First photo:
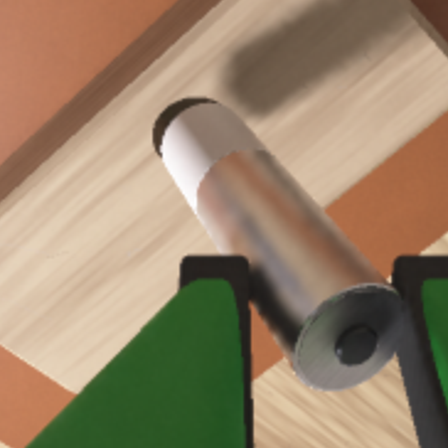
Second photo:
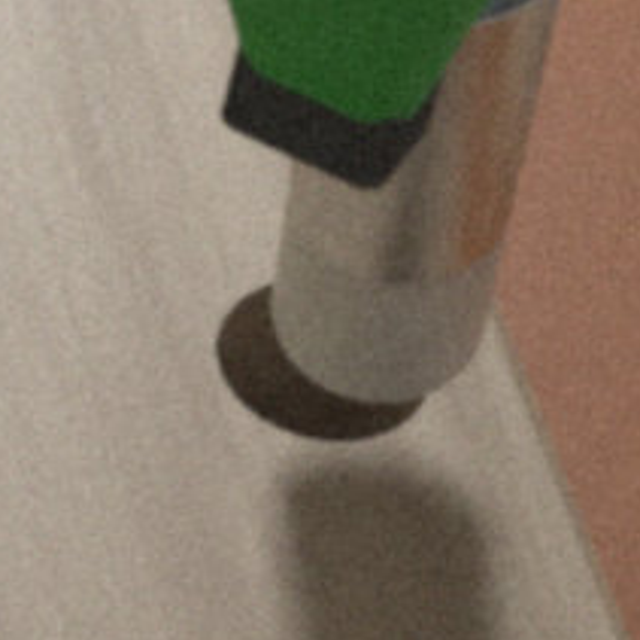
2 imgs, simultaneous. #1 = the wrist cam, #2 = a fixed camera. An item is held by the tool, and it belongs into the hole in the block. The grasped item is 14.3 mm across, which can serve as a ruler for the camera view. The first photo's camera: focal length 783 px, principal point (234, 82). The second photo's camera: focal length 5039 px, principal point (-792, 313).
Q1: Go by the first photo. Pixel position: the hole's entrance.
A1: (195, 135)

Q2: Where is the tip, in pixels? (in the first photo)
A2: (203, 142)

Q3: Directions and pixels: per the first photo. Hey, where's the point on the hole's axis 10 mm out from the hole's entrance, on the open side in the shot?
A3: (198, 164)

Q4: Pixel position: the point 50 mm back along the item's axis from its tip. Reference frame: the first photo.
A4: (353, 341)

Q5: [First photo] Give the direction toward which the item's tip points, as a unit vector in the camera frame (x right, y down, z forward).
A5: [-0.36, -0.37, 0.86]

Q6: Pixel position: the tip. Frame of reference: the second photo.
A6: (378, 310)

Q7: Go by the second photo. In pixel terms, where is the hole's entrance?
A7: (323, 359)

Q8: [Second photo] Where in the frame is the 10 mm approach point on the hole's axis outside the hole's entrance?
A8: (349, 263)

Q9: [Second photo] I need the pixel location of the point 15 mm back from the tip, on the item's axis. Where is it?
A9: (398, 204)

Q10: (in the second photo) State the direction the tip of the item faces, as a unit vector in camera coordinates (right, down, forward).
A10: [0.12, 0.46, 0.88]

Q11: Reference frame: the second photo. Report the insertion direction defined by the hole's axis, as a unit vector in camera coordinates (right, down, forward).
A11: [-0.01, 0.65, 0.76]

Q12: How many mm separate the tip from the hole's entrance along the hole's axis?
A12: 8.0 mm

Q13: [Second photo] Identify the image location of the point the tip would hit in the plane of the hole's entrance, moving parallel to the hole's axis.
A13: (357, 386)

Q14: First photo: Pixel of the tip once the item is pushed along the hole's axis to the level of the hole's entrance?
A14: (199, 119)

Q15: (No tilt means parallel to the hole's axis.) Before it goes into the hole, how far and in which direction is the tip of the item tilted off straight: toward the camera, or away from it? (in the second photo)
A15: 15° away from the camera

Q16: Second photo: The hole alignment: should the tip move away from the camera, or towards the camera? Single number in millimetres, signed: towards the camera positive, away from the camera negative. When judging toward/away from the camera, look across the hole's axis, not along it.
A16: -1.7

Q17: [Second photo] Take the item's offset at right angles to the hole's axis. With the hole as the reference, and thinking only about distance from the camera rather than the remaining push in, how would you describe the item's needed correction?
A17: Further from the camera

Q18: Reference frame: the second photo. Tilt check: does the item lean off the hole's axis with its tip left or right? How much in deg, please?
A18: Right, 2 degrees

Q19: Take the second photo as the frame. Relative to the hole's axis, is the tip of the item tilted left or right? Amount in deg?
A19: Right, 2 degrees
